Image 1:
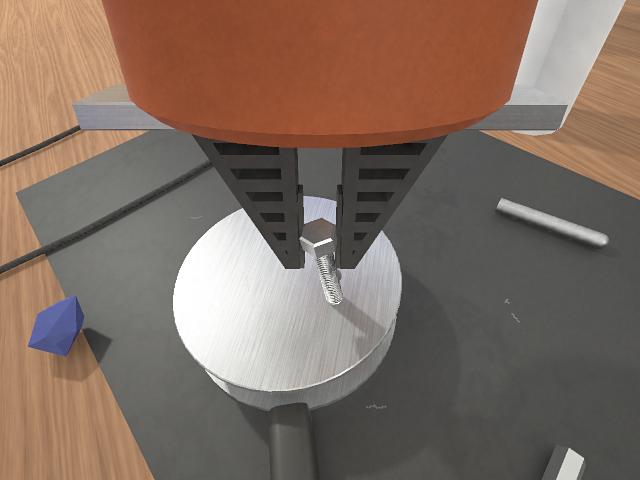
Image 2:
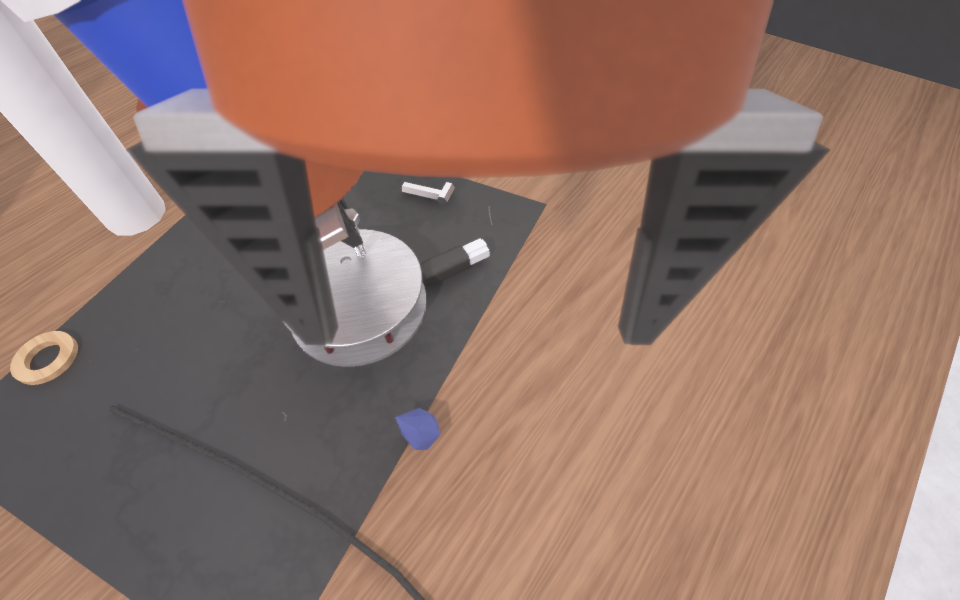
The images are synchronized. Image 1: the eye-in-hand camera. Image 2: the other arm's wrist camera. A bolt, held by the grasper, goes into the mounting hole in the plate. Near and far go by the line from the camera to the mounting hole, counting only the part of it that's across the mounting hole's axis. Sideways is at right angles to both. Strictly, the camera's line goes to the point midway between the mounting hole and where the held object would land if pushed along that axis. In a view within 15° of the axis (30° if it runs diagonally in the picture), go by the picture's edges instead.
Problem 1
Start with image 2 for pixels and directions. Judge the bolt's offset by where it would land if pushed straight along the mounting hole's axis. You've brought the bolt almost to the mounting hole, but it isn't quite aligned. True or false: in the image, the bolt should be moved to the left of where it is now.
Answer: True
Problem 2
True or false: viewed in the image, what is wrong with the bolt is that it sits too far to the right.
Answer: True
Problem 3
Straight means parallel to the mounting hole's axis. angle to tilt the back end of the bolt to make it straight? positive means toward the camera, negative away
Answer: -5°
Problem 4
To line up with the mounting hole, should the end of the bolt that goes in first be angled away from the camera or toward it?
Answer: toward
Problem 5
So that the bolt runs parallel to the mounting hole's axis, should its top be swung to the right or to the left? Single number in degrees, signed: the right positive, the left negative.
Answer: 0
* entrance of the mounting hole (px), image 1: (332, 275)
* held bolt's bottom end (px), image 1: (334, 297)
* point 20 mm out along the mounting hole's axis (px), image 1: (329, 241)
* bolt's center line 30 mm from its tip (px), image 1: (321, 245)
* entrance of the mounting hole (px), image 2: (345, 260)
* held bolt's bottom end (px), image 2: (361, 253)
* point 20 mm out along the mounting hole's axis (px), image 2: (337, 238)
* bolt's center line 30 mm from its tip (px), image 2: (350, 222)
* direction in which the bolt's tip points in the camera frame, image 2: [-0.01, 0.50, 0.87]
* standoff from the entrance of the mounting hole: 1.3 mm
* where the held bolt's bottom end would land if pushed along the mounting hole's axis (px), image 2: (361, 255)
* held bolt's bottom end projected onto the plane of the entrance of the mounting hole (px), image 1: (334, 299)
